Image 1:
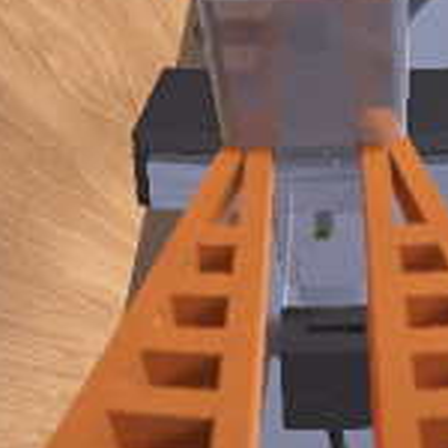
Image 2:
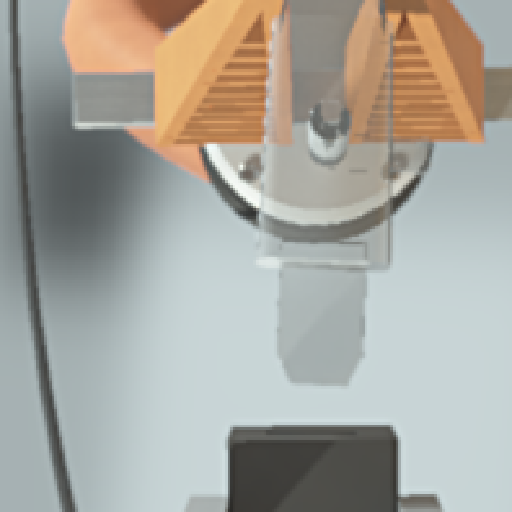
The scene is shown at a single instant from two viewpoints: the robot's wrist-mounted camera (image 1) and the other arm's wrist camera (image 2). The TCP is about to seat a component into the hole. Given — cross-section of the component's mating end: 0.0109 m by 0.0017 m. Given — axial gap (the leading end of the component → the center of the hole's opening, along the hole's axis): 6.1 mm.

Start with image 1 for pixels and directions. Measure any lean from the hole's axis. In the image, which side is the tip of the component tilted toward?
Right
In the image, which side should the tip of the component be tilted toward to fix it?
Left
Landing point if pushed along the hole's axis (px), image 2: [318, 433]
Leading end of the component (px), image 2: [318, 385]
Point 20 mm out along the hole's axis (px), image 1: [336, 264]
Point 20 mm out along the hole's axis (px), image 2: [310, 275]
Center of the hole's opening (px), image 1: [335, 328]
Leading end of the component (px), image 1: [331, 305]
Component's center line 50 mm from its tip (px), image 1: [317, 151]
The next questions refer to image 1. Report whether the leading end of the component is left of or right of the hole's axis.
Left
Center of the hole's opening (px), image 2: [312, 432]
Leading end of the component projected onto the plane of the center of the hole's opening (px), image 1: [331, 323]
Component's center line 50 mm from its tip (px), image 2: [333, 8]
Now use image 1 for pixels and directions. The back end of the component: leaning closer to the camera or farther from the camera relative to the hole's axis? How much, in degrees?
Closer, 10°
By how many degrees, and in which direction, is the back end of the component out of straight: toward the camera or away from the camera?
10°, toward the camera
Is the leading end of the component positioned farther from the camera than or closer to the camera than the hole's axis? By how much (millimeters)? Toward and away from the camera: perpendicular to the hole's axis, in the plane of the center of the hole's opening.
Farther, 1.1 mm
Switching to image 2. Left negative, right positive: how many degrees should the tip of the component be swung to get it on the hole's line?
3°
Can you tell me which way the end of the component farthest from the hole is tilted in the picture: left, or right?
Right
